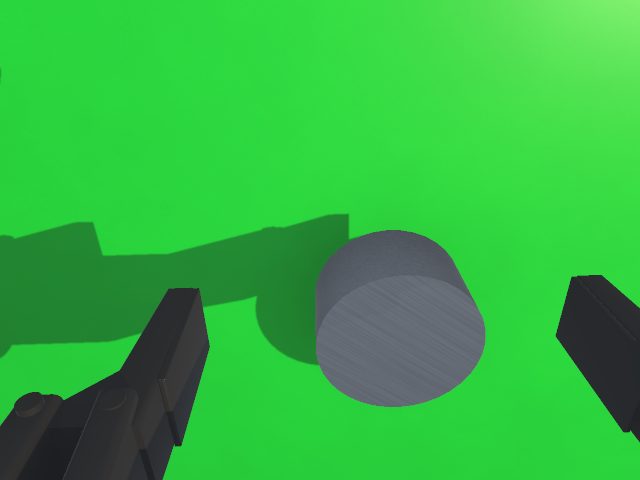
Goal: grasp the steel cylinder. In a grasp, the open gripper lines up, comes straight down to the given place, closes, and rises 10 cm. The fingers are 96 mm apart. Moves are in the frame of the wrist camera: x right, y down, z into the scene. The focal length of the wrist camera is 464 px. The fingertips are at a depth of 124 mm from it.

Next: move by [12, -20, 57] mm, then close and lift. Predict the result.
A finger catches its edge, and pushes it aside.
